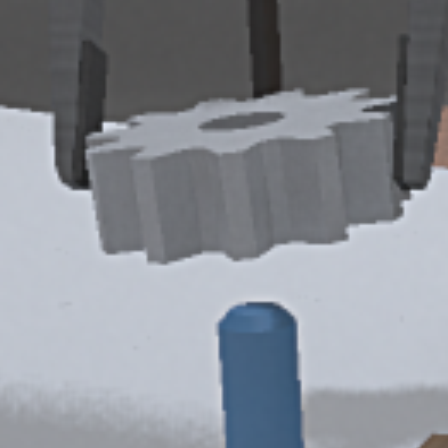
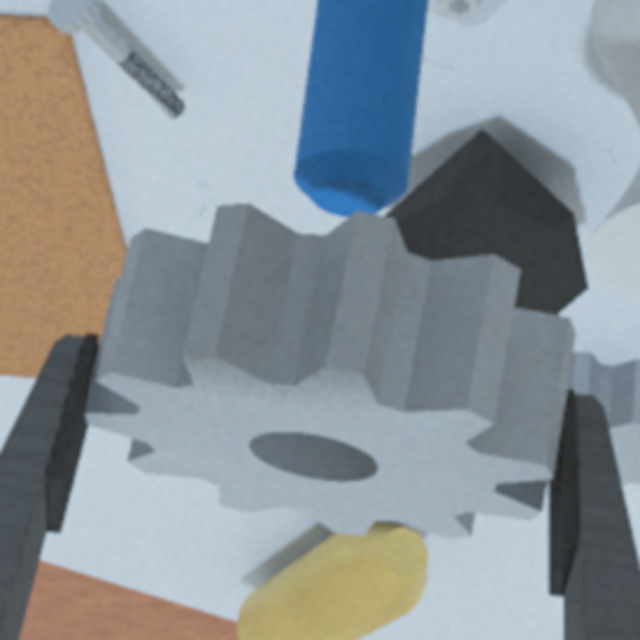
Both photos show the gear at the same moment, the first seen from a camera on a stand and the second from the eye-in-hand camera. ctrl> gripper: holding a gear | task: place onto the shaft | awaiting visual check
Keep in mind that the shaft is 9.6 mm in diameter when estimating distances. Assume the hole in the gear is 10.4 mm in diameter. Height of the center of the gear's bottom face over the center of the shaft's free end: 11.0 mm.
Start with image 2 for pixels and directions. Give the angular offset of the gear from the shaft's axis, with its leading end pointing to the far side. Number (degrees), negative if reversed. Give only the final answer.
-2.1
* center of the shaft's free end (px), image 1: (256, 308)
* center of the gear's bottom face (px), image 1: (255, 219)
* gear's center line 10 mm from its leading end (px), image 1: (244, 138)
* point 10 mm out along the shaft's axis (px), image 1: (251, 228)
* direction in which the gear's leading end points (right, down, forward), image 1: [0.12, 0.96, 0.27]
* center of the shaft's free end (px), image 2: (348, 198)
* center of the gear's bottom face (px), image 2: (341, 318)
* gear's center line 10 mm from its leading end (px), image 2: (318, 432)
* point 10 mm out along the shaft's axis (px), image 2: (334, 306)
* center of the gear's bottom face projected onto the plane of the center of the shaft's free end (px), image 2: (356, 199)
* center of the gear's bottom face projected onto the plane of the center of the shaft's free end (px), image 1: (261, 308)
